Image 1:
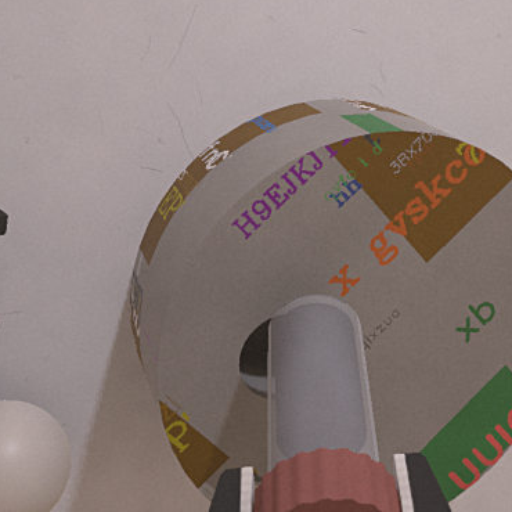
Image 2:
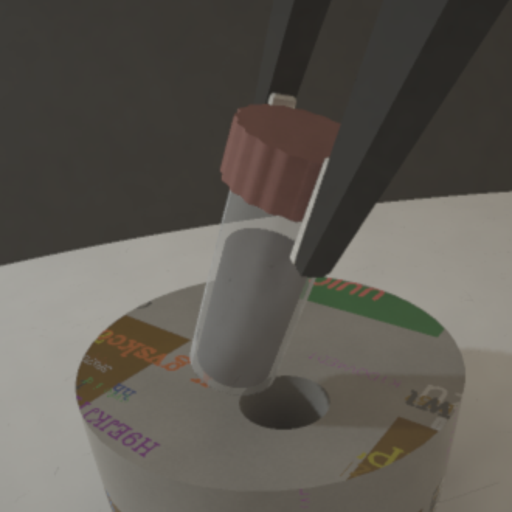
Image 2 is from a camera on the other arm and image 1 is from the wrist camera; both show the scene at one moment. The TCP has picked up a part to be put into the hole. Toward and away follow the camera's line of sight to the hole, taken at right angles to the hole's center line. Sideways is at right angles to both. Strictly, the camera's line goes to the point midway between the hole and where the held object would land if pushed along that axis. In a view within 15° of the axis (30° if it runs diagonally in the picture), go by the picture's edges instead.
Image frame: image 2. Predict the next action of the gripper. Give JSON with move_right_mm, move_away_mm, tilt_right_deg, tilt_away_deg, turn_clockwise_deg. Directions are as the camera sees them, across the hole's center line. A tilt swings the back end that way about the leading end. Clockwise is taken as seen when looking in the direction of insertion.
{"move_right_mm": 11.1, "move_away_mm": -1.7, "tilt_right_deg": -17, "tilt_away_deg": 14, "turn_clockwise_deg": 0}
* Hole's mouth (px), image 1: [284, 357]
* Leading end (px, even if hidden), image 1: [314, 328]
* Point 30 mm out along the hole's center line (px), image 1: [332, 425]
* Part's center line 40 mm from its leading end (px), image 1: [324, 478]
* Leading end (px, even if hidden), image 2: [232, 364]
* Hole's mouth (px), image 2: [284, 400]
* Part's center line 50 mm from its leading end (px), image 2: [300, 157]
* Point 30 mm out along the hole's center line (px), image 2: [281, 278]
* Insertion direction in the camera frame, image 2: [0.03, 0.87, 0.50]
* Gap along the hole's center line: 9.5 mm
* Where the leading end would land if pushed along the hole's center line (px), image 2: [236, 399]
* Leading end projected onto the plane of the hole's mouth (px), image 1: [300, 310]
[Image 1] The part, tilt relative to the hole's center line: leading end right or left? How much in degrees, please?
Right, 22°
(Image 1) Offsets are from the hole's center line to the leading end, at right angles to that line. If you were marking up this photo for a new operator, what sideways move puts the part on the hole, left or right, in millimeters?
Left, 8.8 mm
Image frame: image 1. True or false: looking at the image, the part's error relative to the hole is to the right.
True
